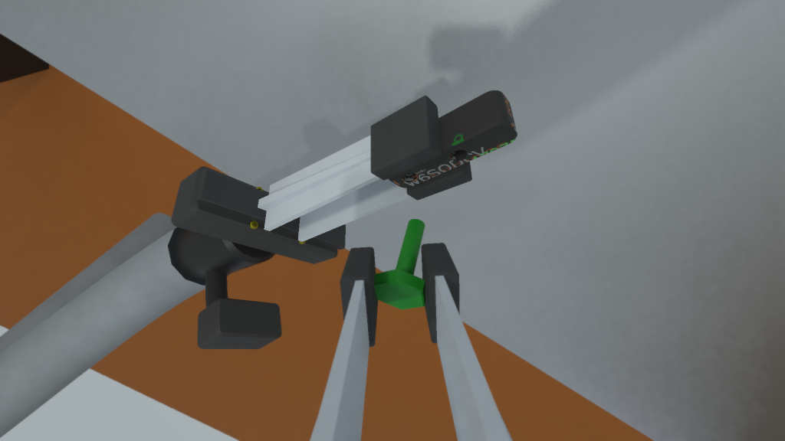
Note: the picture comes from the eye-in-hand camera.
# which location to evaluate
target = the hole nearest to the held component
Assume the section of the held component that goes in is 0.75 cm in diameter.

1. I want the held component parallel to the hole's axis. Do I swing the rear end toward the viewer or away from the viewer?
Away
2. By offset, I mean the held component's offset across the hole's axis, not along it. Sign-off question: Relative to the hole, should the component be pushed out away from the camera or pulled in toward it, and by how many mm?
In toward the camera, 4.9 mm
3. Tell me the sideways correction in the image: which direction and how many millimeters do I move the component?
Left, 1.0 mm
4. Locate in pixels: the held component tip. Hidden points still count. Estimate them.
[416, 224]
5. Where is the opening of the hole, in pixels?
[410, 177]
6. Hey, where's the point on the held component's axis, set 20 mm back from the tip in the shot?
[407, 261]
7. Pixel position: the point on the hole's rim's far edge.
[410, 182]
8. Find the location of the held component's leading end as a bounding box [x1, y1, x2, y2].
[408, 218, 424, 230]
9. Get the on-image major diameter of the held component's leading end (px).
17 px
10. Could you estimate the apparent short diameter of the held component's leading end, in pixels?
11 px
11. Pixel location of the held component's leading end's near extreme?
[416, 218]
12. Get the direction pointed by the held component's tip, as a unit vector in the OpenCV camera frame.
[0.23, -0.74, 0.63]
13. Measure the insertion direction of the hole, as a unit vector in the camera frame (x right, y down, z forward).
[-0.05, -0.90, 0.42]
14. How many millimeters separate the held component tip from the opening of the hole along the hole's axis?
21.1 mm
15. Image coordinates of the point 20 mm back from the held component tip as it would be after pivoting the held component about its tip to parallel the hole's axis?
[420, 268]
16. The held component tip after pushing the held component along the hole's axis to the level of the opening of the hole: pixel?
[413, 183]
